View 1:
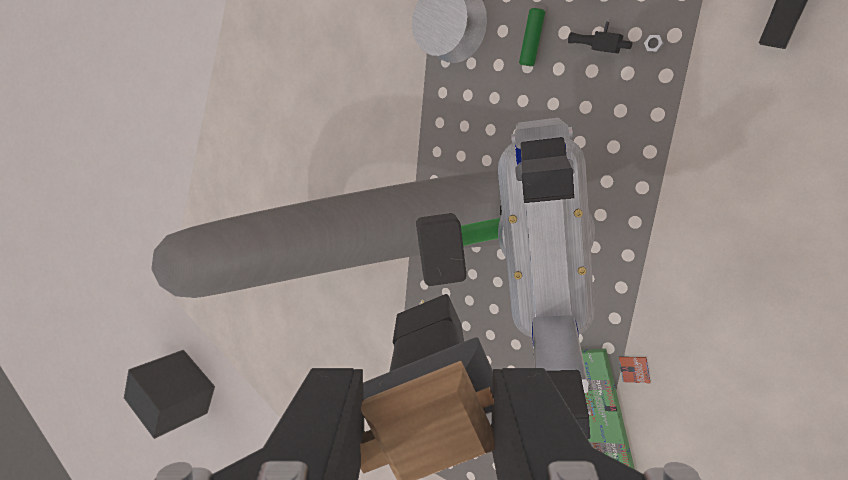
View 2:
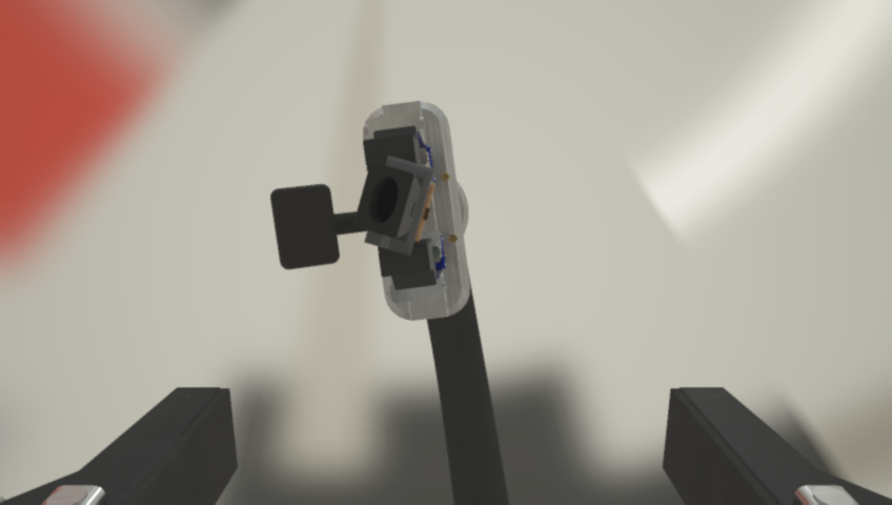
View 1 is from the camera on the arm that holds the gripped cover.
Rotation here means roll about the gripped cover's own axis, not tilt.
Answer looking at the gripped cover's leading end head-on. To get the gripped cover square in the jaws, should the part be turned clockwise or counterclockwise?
counterclockwise
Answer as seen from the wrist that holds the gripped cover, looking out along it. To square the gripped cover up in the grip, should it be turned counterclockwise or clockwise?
clockwise
